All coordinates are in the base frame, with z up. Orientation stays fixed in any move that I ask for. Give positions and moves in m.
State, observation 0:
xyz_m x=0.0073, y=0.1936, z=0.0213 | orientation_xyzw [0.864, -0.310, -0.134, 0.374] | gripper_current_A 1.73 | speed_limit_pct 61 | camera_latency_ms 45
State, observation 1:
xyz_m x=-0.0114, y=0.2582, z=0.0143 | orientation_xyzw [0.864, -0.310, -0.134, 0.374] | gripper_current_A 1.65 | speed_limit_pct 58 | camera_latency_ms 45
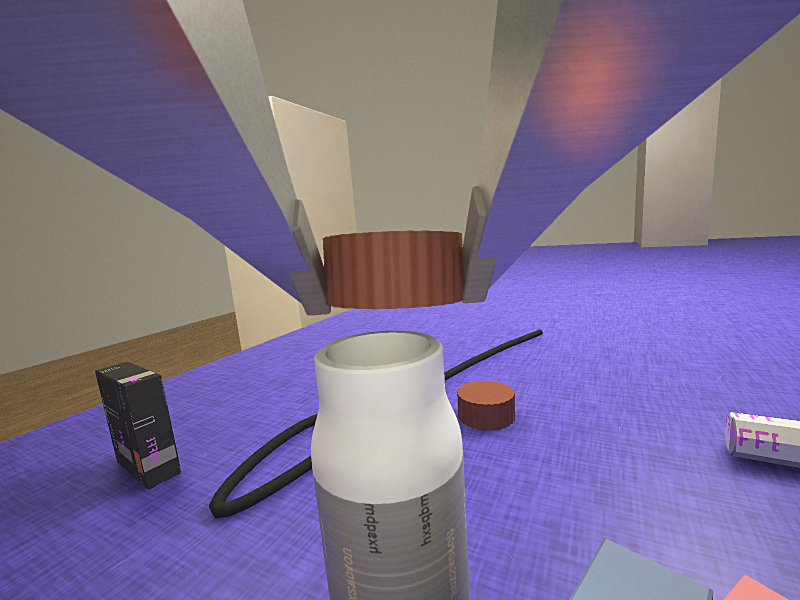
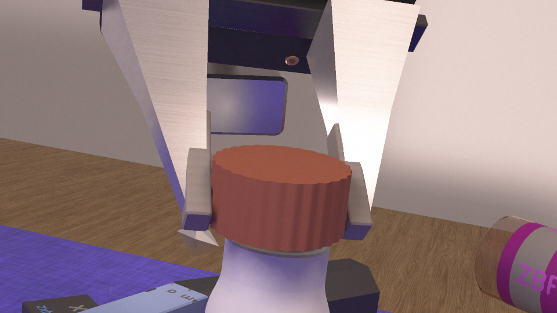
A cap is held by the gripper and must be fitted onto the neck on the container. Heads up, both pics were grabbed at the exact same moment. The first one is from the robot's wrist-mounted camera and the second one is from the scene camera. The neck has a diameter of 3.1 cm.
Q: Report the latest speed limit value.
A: 58%

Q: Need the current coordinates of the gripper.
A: x=-0.0114, y=0.2582, z=0.0143

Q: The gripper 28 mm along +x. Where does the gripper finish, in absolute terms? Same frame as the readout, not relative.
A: x=0.0166, y=0.2582, z=0.0143
